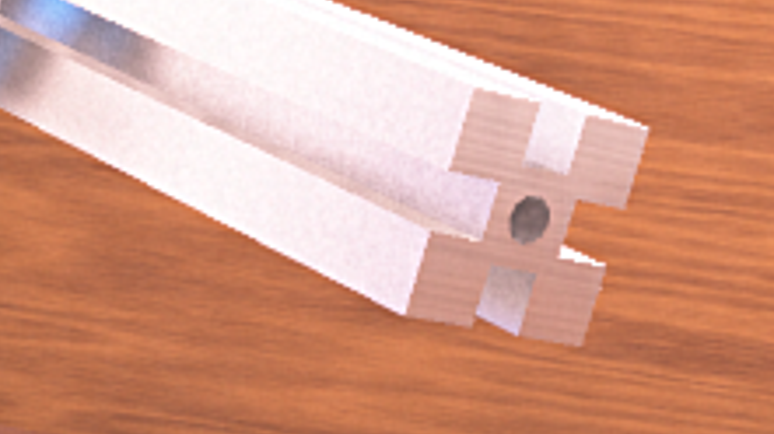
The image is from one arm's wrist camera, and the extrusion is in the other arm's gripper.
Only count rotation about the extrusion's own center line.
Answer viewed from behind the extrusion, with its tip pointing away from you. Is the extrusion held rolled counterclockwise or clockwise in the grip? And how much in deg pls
Counterclockwise, 17°

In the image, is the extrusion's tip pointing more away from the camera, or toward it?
Toward
